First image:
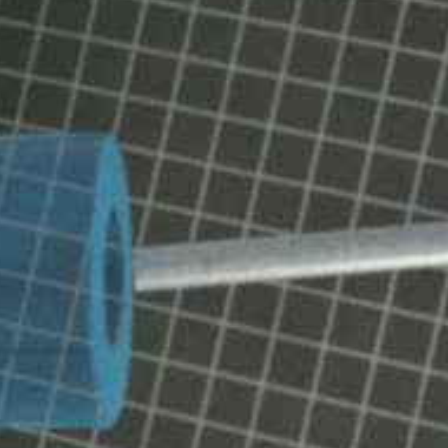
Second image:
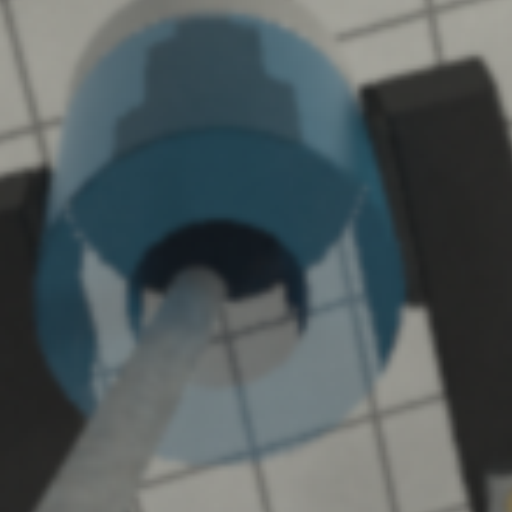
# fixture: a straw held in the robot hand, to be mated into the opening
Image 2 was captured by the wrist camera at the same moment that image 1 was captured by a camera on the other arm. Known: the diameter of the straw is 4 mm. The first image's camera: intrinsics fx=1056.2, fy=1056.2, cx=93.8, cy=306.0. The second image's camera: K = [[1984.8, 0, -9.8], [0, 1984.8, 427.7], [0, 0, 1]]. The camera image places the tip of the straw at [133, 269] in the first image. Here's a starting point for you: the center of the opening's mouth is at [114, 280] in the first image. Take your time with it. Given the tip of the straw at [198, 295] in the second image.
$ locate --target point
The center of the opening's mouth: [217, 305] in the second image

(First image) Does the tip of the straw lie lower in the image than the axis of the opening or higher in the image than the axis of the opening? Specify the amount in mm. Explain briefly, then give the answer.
Tip at [133, 269], opening at [114, 280]
Gap along the axis ≈ 1.5 mm
Pushed straight in, it lands at [117, 270]
Its miss has a component of 10.7 px toward the top of the picture
Scale that way ≈ 10.84 px/mm
Offset = 10.7 / 10.84 = 1.0 mm
Final answer: 1.0 mm higher
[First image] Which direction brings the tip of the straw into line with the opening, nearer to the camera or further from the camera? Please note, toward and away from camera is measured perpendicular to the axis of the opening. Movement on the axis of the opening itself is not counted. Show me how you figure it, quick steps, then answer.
The first image: tip at [133, 269], opening at [114, 280]
The second image: tip at [198, 295], opening at [217, 305]
Let g be the gap along the axis, d the offset away from the first image's camera, and s the offset downward in the first image
s ≈ -1.0 mm
In the first image it looks 1.8 mm out along the axis: 0.99 g + 0.14 d = 1.8
In the second image it looks -0.8 mm out along the axis: 0.39 g - 0.9 d - 0.21 s = -0.8
Solving: g = 1.6 mm, d = 1.8 mm
Final answer: Nearer
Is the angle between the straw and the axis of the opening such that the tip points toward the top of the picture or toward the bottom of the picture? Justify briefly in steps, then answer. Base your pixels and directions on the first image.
Tip at [133, 269]
20 mm back along its center line: [346, 252]
If it were straight, that would be at [354, 268]
The difference has a component of 17.3 px toward the top of the picture
At about 10.92 px/mm, that's 17.3 / 10.92 = 1.6 mm
Its back end leans asin(1.6 / 20) = 5° that way, so its tip points toward the bottom of the picture
Final answer: Down
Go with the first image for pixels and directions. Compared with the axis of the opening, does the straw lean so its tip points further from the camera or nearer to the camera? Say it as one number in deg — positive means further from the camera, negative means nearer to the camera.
-11
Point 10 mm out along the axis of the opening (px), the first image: [224, 280]
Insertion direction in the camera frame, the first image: [-0.99, 0.00, 0.16]
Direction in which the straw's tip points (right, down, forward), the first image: [-1.00, 0.08, -0.03]
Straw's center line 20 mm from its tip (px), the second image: [158, 368]
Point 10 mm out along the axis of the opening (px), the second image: [219, 362]
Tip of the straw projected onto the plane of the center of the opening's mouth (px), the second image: [197, 286]
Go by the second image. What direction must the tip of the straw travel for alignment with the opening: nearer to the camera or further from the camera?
Further
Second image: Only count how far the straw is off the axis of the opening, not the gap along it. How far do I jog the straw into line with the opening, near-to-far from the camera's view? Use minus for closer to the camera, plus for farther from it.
+1.5 mm
